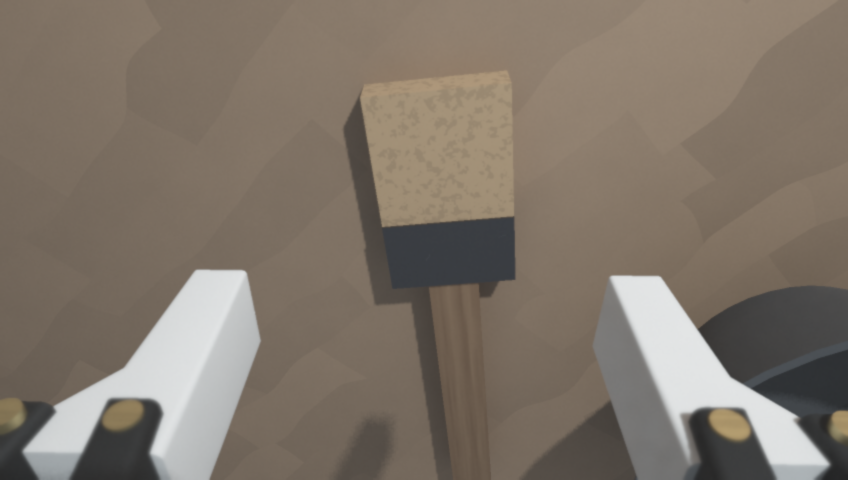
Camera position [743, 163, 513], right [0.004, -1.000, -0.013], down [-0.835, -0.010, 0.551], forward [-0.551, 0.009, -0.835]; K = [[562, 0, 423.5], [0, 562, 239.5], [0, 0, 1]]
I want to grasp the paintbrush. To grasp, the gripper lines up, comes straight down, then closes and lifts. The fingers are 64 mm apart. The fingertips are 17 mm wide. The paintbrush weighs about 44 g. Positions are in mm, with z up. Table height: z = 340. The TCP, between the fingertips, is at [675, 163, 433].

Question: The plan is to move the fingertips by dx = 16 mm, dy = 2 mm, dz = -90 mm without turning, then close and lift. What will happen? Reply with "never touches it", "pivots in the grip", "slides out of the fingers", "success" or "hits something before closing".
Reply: success

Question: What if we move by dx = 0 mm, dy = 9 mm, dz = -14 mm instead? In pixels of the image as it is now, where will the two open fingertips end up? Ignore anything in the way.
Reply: [227, 263] and [538, 267]

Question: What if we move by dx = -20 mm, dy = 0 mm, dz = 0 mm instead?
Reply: [269, 383] and [582, 388]

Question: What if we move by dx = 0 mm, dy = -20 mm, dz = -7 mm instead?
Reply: [366, 284] and [694, 289]

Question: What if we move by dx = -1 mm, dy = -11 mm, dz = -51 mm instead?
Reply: [346, 185] and [591, 189]

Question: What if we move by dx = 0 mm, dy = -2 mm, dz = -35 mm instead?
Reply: [300, 211] and [569, 214]

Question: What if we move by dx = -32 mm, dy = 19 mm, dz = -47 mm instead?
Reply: [250, 286] and [473, 289]

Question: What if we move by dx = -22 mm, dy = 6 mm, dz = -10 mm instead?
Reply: [256, 355] and [544, 359]

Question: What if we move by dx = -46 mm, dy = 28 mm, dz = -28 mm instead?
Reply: [204, 368] and [439, 371]
